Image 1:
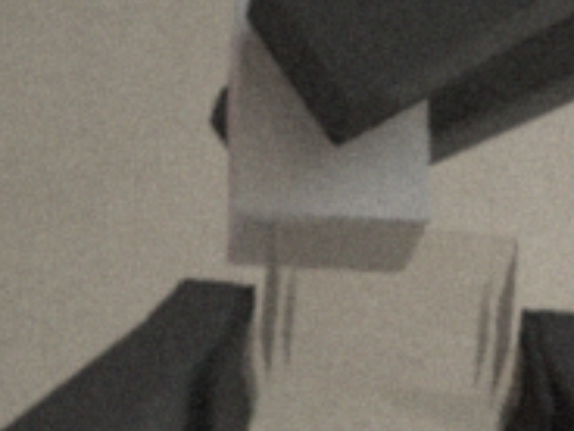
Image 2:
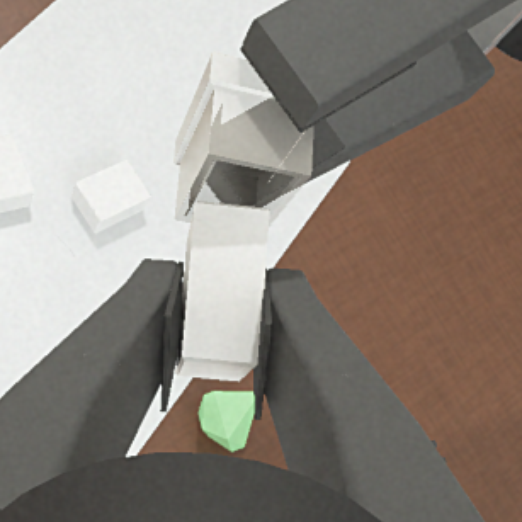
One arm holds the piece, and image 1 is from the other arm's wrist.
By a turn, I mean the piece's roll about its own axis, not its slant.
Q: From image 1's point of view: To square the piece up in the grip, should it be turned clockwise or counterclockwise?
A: Clockwise

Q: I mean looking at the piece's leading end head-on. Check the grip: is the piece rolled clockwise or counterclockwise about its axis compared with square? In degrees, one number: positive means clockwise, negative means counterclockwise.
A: -5

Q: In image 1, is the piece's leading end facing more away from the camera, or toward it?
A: Toward

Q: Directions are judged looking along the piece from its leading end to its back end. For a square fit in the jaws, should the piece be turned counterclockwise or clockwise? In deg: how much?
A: Clockwise, 5°
